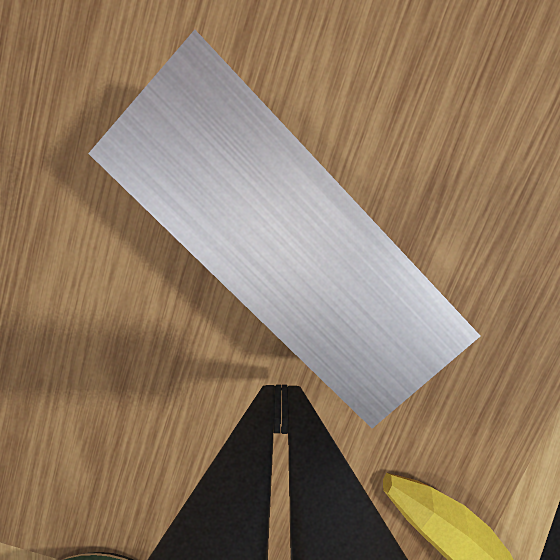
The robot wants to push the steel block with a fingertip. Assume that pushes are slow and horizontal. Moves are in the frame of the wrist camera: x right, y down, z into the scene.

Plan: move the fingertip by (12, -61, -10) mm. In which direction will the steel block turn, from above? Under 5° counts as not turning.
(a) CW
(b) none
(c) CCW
c

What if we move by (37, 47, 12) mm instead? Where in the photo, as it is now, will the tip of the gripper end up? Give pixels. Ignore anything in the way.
(360, 480)

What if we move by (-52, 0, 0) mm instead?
(162, 390)

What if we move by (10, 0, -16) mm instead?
(307, 404)

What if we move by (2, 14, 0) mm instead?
(285, 423)
